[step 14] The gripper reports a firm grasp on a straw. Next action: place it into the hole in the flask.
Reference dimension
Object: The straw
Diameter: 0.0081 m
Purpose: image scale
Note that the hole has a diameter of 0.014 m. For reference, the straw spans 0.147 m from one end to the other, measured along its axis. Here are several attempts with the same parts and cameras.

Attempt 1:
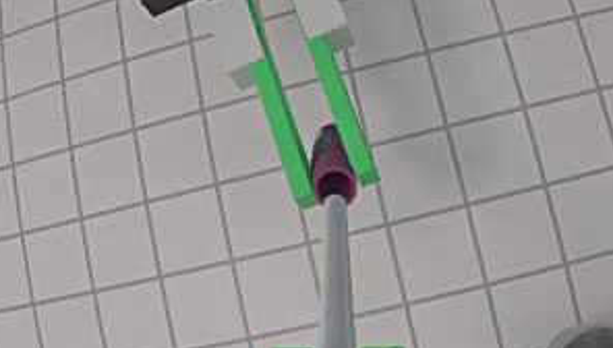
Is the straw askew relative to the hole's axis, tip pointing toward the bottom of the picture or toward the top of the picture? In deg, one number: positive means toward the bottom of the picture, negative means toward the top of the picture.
0.0

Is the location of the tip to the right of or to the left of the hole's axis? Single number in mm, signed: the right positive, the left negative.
0

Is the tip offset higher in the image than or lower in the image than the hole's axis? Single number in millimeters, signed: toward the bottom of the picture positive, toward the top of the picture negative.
0

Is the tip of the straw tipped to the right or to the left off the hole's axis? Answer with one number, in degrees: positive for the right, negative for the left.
0.0
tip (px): [335, 205]
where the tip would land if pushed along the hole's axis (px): [334, 188]

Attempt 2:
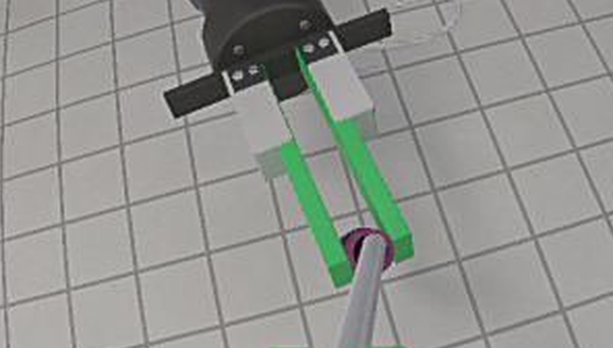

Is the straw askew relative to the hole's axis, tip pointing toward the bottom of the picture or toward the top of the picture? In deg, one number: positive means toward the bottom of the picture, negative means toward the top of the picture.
-13.6

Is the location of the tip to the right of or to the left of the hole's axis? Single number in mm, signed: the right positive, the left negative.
0

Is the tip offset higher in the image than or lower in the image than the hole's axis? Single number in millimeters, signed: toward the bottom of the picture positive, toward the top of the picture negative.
-3

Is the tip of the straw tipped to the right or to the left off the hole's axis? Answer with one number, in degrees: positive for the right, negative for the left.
8.1
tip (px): [374, 244]
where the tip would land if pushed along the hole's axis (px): [371, 244]

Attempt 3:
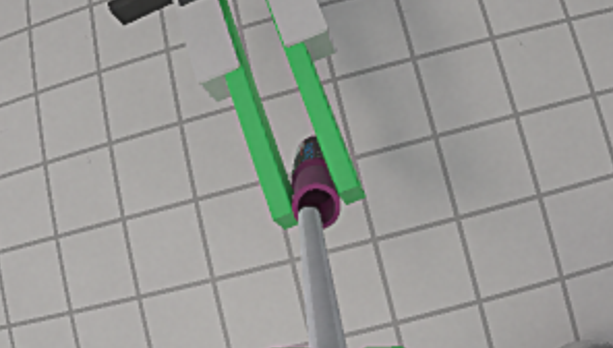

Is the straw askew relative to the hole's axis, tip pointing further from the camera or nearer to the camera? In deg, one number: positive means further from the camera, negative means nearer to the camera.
1.5

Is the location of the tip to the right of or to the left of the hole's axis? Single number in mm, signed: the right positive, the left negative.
-3

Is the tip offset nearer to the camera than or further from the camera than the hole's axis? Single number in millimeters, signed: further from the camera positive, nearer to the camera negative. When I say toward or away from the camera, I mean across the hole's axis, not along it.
3

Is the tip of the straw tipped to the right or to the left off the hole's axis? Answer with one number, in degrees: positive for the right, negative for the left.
-2.8
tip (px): [309, 217]
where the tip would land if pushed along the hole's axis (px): [309, 215]

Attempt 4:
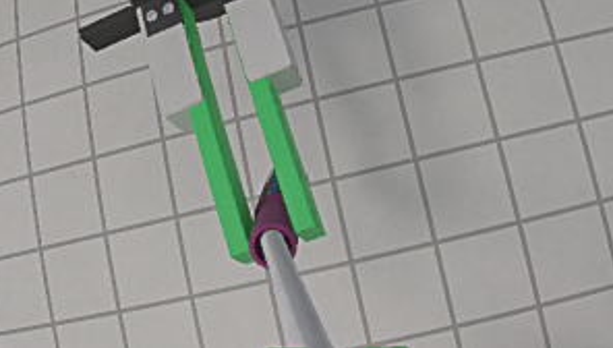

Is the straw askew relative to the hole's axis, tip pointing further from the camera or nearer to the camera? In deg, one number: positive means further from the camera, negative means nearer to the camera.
7.8

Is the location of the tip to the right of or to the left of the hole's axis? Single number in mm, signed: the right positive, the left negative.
-1

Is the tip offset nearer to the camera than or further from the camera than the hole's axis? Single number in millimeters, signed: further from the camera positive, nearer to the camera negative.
-3

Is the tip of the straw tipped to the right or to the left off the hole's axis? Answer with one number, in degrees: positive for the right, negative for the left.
-7.8
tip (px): [272, 240]
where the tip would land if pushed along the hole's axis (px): [272, 239]

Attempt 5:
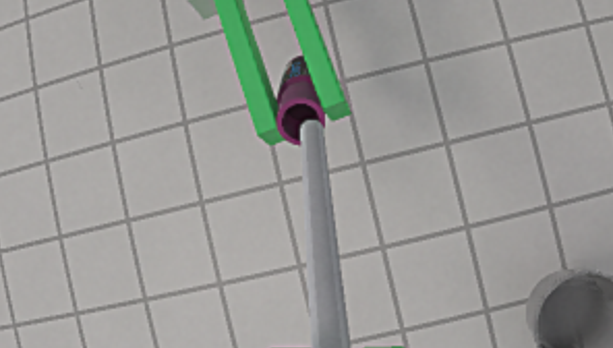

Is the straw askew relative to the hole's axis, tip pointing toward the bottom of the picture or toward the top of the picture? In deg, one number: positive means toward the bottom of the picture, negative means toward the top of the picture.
-7.7

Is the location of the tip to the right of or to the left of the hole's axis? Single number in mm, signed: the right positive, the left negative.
4

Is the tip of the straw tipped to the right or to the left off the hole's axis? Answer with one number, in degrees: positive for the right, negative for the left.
-2.0
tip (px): [312, 130]
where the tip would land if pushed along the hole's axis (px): [312, 122]

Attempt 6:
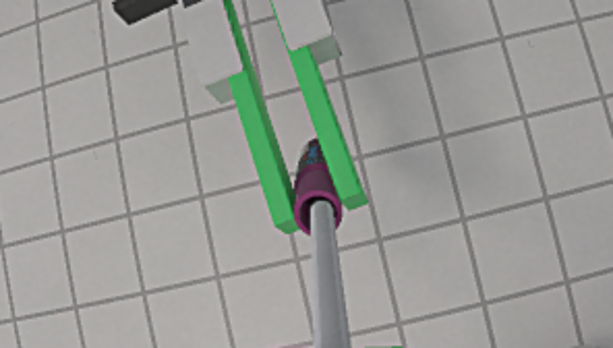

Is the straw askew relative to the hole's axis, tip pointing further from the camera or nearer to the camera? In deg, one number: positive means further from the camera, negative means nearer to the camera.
1.5

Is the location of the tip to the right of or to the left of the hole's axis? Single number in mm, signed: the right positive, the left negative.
1

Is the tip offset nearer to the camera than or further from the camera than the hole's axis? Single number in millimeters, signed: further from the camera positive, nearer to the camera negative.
-1

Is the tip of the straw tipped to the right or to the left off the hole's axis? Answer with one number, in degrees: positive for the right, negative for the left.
-1.9
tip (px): [321, 211]
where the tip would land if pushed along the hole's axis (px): [321, 210]

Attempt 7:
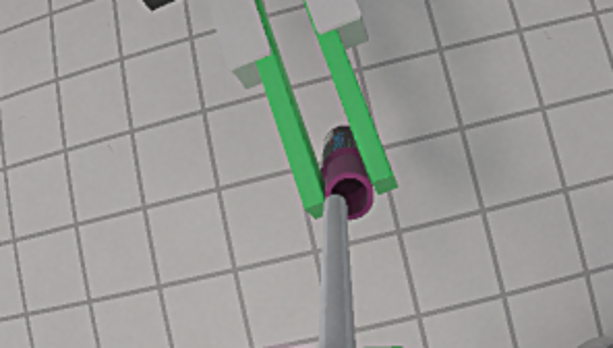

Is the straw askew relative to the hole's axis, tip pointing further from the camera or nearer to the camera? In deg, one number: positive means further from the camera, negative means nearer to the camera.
0.0

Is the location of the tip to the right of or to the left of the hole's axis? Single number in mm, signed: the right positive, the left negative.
-5

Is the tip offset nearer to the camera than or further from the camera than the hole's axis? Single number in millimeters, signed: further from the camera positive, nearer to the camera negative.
3

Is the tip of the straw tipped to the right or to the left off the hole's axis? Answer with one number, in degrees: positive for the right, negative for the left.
0.0
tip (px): [335, 205]
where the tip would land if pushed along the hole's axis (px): [335, 205]

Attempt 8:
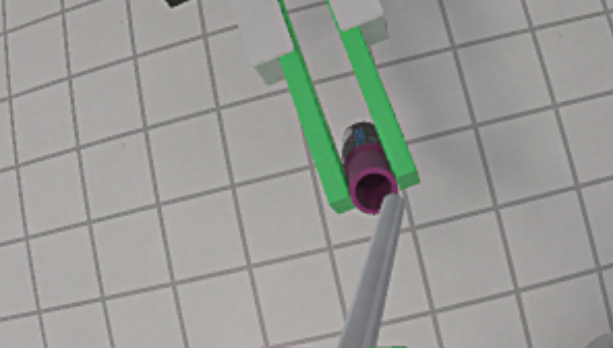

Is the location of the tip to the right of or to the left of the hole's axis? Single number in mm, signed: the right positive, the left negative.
6

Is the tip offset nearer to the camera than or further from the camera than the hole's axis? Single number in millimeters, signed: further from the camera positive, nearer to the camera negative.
5

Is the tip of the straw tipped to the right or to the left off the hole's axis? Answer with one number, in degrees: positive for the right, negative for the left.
8.6
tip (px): [393, 204]
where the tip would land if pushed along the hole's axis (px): [392, 201]
